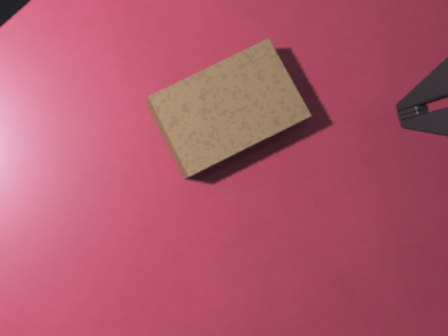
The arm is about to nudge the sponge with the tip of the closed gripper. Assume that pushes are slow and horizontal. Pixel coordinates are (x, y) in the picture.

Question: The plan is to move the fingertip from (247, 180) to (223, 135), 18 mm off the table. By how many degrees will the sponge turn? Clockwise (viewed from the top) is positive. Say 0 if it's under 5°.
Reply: 12
